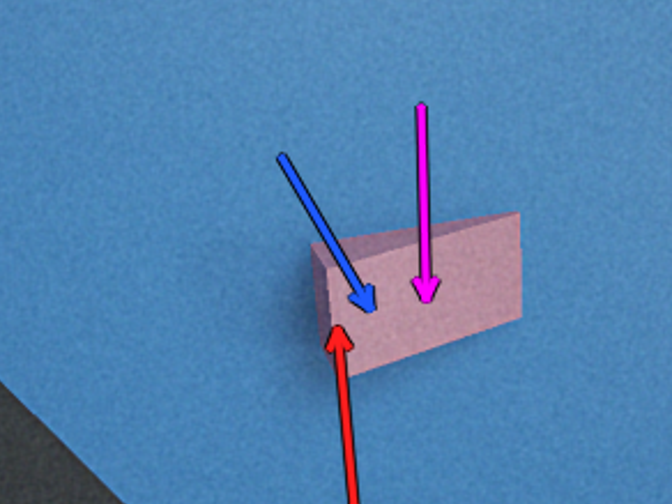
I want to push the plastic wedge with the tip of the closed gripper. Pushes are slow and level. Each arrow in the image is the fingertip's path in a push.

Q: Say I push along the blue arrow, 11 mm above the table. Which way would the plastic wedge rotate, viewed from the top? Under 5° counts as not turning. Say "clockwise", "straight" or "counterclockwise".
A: counterclockwise
